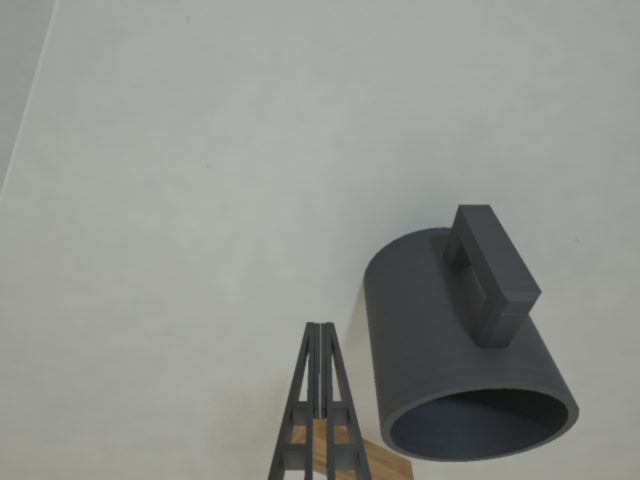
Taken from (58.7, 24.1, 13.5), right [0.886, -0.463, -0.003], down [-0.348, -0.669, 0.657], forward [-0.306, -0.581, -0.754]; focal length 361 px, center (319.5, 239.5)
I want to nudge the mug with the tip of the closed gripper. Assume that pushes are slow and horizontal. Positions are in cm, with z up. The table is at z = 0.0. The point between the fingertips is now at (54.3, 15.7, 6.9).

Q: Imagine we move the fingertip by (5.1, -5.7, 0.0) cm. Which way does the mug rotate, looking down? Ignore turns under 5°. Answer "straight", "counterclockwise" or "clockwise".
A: clockwise

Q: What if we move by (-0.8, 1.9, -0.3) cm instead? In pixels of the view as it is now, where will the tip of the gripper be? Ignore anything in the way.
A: (267, 293)

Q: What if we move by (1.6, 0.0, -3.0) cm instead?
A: (360, 245)

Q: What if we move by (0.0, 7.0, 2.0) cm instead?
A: (113, 201)

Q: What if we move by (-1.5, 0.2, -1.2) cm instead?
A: (279, 306)

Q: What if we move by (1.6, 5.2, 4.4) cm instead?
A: (240, 372)

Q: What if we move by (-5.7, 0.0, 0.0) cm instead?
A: (180, 371)

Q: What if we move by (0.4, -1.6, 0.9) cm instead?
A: (355, 376)

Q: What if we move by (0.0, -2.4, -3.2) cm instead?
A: (347, 293)
